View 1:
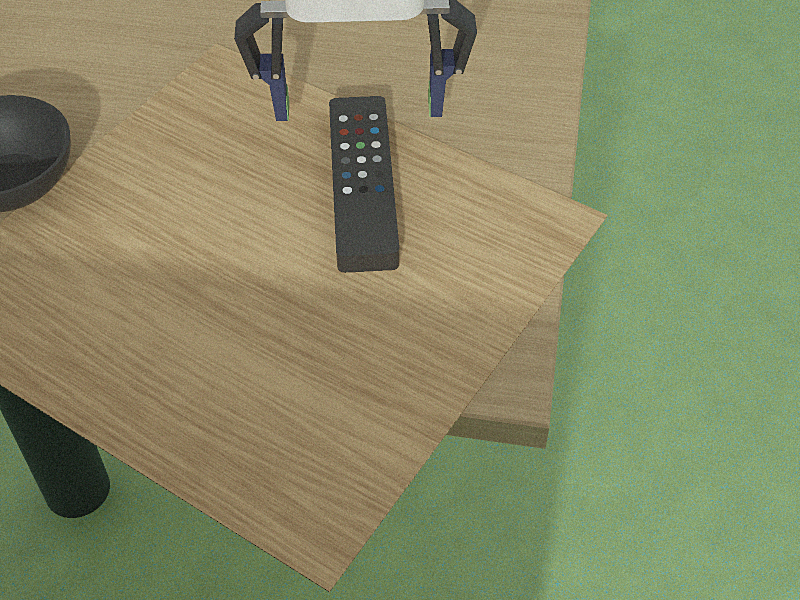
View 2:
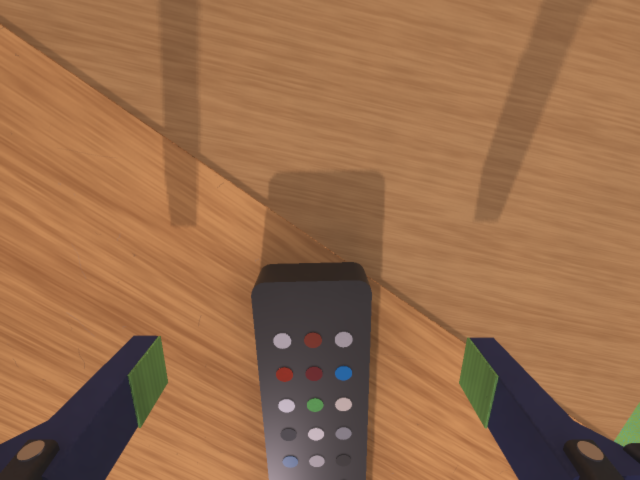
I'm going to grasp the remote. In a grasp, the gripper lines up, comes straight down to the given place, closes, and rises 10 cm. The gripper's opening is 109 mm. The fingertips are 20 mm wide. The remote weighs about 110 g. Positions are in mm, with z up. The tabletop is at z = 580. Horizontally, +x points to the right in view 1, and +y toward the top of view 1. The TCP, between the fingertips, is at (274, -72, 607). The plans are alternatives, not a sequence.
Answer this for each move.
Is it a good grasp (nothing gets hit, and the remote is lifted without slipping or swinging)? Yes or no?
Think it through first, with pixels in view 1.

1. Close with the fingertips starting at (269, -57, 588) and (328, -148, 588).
Open fingertips: (353, 115) and (428, 197)
Their height above the table: 8 mm
Way in: a finger hits the remote at (363, 102).
Answer: No

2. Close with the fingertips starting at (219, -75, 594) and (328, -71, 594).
Open fingertips: (289, 125) and (427, 121)
Their height above the table: 14 mm
Way in: clear.
The fingers overlap it by 4 mm from their tips.
Width at the pads: 45 mm
Once gripped, the pads press on it head-on.
Weight: about 110 g
Center of mass: (362, 179), 58 mm horizontally from the middle of where it's gripped
The pads can hold that.
Answer: Yes

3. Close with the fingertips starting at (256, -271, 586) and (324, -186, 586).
Open fingertips: (326, 328) and (424, 237)
Their height above the table: 6 mm
Way in: clear.
The fingers overlap it by 12 mm from their tips.
They only catch its edge, so the first finger pushes it aside.
Answer: No
